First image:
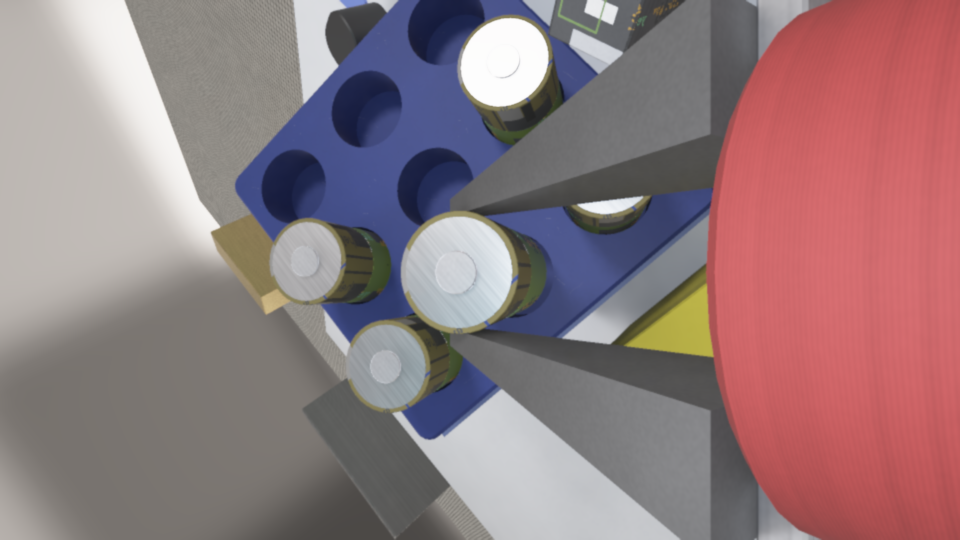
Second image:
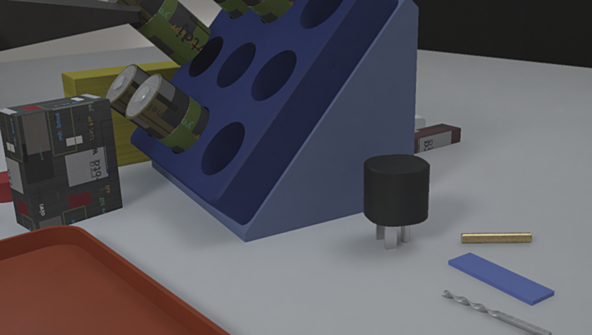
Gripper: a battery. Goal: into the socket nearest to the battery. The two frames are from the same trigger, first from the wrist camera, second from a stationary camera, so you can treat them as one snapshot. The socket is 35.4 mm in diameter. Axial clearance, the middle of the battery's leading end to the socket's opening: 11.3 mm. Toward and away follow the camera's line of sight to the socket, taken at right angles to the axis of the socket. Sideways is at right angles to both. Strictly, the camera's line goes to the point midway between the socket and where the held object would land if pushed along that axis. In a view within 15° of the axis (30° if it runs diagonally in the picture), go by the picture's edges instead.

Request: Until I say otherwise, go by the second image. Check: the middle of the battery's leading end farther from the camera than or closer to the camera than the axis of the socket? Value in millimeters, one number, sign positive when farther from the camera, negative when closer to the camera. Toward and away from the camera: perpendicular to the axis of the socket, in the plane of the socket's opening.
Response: -1

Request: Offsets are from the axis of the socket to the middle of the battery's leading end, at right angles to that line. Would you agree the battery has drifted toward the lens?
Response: Yes

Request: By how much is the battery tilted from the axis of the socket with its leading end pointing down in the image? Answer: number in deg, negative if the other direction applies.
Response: 1
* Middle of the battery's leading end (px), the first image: (504, 272)
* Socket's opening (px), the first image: (510, 275)
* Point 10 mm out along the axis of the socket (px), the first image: (505, 274)
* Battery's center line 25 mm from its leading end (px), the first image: (489, 272)
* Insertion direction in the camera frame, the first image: [0.26, 0.03, 0.96]
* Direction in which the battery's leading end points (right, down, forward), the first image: [0.28, 0.00, 0.96]
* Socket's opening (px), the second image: (205, 56)
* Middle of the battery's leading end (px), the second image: (193, 47)
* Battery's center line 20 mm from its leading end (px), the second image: (171, 28)
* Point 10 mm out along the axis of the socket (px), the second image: (195, 47)
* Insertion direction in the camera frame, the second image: [0.66, 0.51, 0.55]
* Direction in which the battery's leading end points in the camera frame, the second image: [0.65, 0.54, 0.54]
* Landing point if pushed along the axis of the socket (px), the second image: (206, 56)
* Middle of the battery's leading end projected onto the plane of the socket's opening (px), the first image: (509, 273)

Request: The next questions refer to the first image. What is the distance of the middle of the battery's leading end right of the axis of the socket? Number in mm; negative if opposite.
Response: 0
